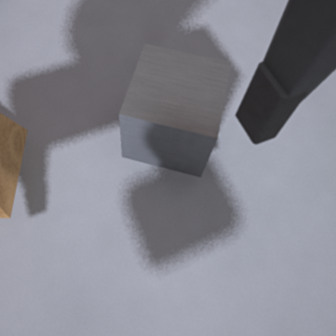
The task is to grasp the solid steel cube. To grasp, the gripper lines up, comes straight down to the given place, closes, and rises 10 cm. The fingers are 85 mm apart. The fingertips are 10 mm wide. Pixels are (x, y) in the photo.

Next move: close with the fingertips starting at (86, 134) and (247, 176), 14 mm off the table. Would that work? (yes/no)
yes
